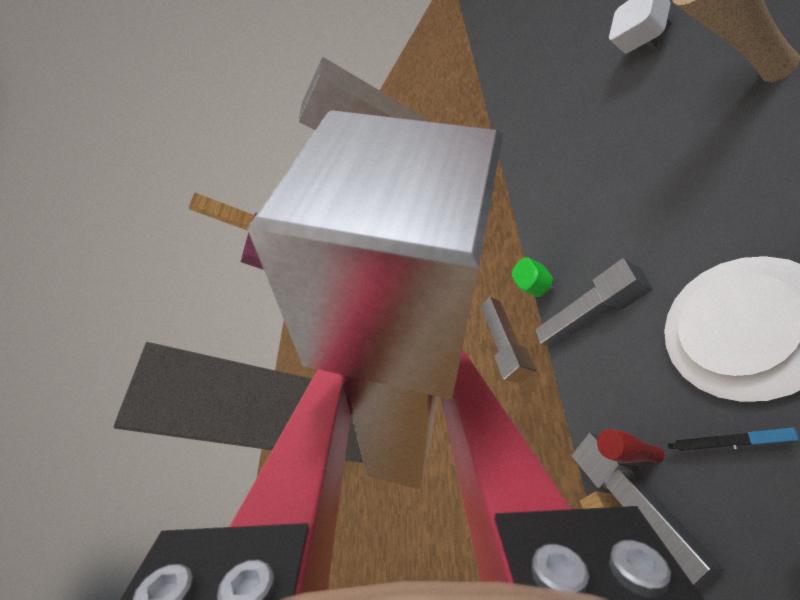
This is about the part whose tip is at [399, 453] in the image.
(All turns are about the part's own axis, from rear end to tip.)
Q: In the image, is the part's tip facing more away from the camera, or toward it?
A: away
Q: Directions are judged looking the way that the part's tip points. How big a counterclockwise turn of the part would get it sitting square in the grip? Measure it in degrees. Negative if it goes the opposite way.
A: 17
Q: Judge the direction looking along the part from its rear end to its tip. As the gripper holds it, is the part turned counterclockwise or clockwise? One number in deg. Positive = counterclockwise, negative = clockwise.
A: -17
